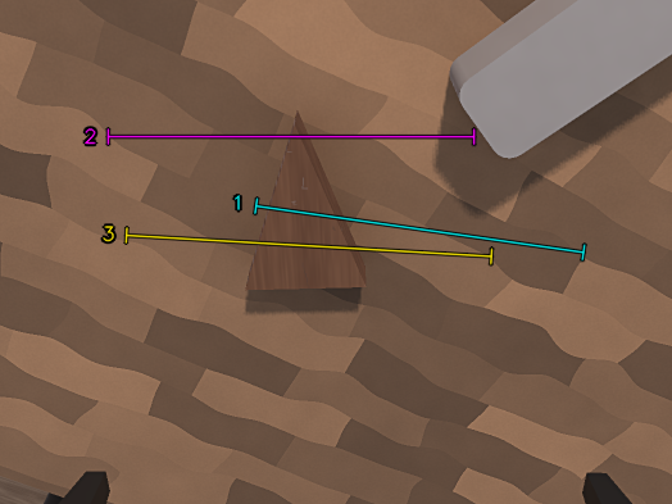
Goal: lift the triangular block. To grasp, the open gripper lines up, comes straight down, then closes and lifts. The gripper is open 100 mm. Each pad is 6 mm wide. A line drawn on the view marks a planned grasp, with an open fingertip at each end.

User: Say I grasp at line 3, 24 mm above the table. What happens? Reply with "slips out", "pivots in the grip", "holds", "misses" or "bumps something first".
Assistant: misses
